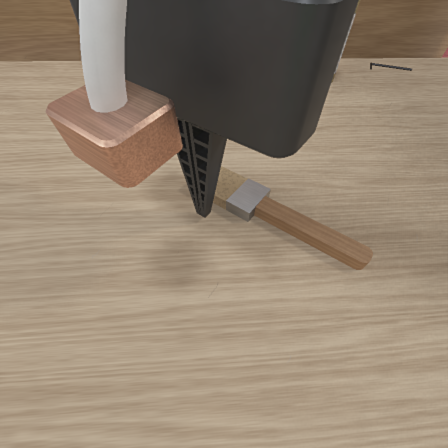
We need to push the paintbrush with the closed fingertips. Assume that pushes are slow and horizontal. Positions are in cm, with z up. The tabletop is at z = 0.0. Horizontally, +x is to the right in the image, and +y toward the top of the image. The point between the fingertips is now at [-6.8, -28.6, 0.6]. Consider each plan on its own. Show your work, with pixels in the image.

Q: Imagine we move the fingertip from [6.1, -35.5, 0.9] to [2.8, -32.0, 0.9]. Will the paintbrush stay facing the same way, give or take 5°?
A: Center of mass: [261, 206]
Path: [368, 280] to [314, 241]
The line of the push goes through the center of mass.
That leaves almost no lever to turn it.
Answer: Yes

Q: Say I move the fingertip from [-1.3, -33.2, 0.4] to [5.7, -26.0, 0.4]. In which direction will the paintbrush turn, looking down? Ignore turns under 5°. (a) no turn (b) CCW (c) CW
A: Center of mass: [261, 206]
Path: [267, 256] to [329, 195]
Looking along the push, its line passes 3.8 cm right of the center of mass.
Pushing on the right turns it counterclockwise.
Answer: b

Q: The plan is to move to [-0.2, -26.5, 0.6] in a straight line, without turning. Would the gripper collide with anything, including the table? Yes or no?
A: Path of the gripper's tip: [203, 212] to [271, 197]
Height above the table: 0.6 cm to 0.6 cm
After 1.9 cm, a finger hits the paintbrush at [229, 202].
Answer: Yes
